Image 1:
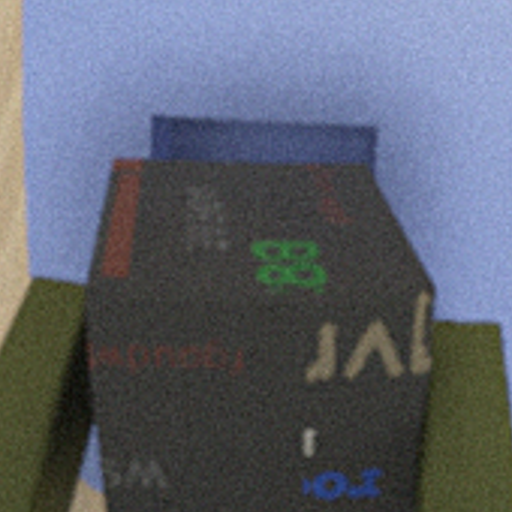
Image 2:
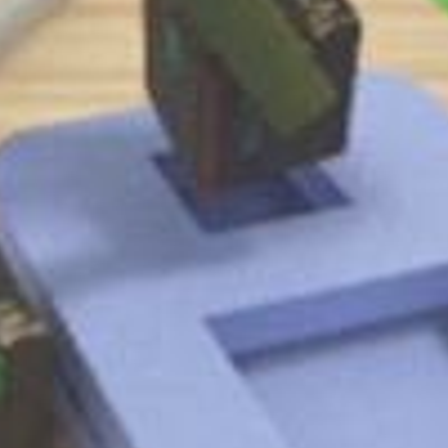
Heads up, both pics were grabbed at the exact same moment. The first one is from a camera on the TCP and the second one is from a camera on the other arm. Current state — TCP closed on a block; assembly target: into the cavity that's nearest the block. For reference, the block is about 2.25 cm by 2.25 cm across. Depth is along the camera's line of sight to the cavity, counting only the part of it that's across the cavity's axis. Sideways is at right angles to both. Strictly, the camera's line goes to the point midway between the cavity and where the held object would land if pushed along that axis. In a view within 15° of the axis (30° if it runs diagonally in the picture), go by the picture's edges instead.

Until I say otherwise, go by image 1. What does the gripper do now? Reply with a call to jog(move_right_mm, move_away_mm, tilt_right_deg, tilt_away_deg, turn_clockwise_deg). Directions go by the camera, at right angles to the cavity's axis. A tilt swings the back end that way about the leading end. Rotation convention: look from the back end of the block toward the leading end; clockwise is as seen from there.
jog(-0.2, -1.4, -16, 0, -2)
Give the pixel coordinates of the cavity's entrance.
(261, 231)
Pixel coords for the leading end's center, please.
(238, 272)
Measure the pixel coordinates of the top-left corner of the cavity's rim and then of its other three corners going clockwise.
(150, 114), (377, 125), (374, 341), (155, 325)
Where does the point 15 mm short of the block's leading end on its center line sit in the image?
(250, 357)
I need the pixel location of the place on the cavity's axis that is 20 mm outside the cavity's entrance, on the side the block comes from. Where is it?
(219, 298)
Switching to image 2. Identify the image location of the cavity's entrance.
(248, 179)
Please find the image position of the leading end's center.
(242, 123)
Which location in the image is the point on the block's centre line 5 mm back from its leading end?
(244, 98)
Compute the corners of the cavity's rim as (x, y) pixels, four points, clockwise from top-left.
(146, 155), (286, 127), (354, 204), (205, 236)
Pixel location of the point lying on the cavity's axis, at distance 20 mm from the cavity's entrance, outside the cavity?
(257, 57)
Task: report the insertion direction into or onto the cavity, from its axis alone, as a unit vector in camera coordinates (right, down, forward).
[0.03, 0.75, 0.66]
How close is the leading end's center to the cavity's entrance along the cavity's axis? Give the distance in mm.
9.4 mm
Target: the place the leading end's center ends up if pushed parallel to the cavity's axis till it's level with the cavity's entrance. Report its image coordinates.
(238, 179)
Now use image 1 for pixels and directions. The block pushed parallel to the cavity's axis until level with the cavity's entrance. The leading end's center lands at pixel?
(256, 243)
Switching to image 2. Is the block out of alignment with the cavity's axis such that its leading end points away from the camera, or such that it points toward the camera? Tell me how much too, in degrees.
16° away
